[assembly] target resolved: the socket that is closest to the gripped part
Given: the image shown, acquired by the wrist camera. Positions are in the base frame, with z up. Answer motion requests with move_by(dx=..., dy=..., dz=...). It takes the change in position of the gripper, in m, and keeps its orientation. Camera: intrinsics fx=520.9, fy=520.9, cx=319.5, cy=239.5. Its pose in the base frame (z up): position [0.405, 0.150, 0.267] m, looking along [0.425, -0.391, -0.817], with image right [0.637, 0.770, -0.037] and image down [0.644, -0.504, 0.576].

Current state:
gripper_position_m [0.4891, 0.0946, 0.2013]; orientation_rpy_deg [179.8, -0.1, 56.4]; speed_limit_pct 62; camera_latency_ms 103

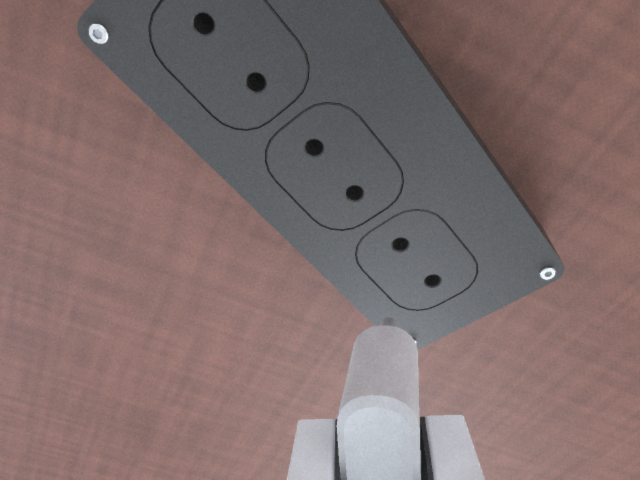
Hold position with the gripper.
move_by(dx=0.0000, dy=0.0000, dz=0.0000)
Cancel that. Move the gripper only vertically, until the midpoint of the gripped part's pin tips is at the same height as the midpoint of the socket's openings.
move_by(dx=0.0000, dy=0.0000, dz=-0.0377)
